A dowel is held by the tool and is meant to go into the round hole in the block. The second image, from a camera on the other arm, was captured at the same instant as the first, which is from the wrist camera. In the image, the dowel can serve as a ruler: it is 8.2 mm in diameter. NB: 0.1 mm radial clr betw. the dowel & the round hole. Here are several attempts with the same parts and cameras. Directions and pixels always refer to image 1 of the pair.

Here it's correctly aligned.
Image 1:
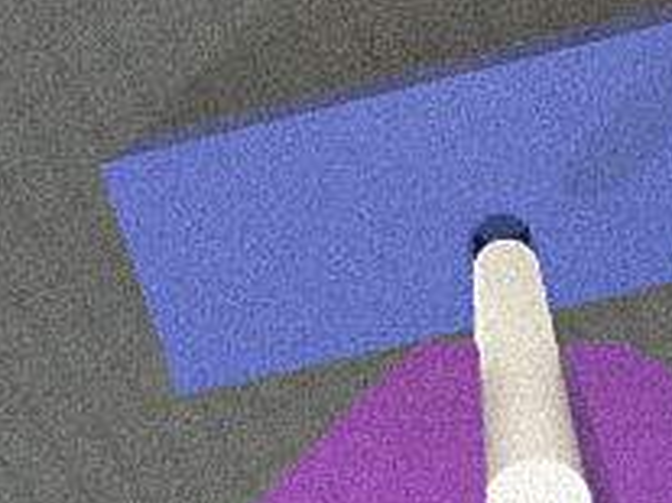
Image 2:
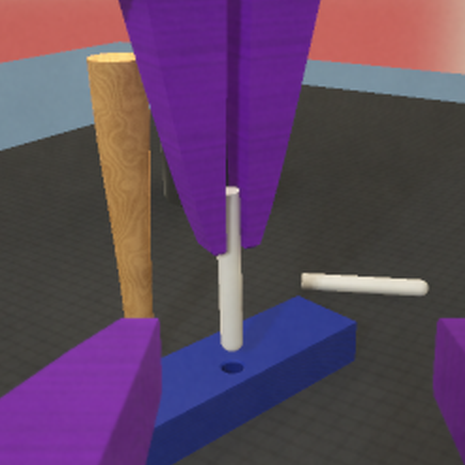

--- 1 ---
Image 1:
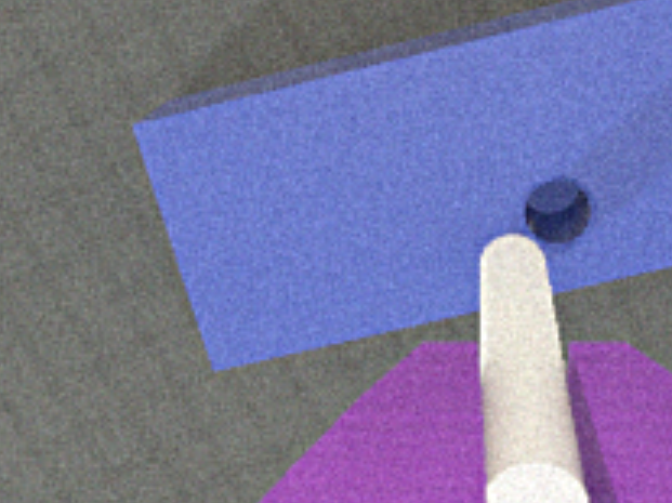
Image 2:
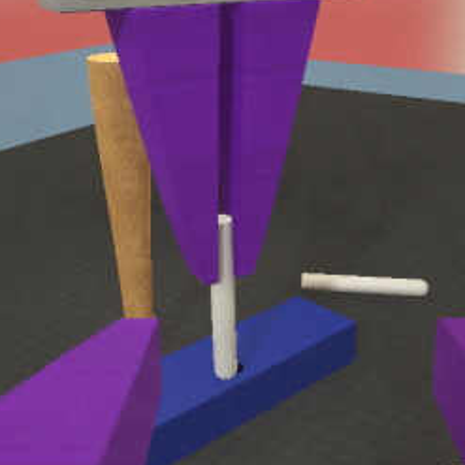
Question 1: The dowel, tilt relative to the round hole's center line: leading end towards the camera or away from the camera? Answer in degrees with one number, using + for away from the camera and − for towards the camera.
0

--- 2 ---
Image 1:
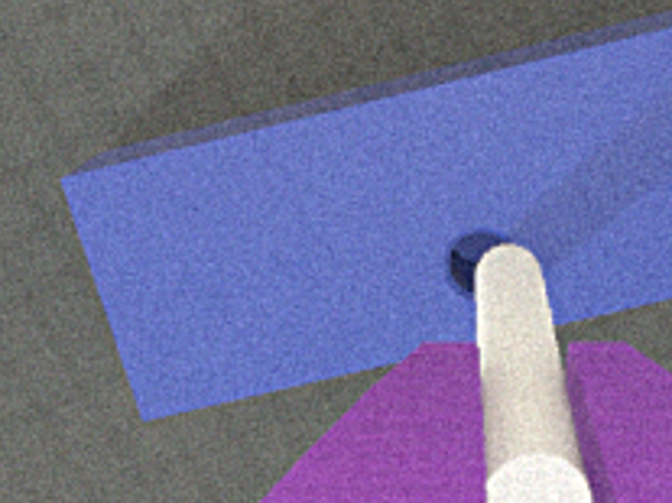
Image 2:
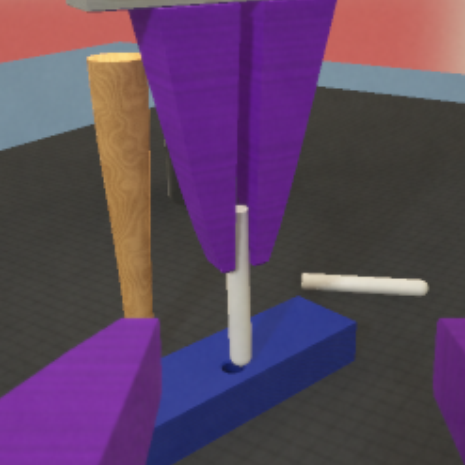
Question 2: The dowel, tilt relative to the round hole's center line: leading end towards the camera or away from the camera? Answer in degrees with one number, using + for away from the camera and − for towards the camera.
0
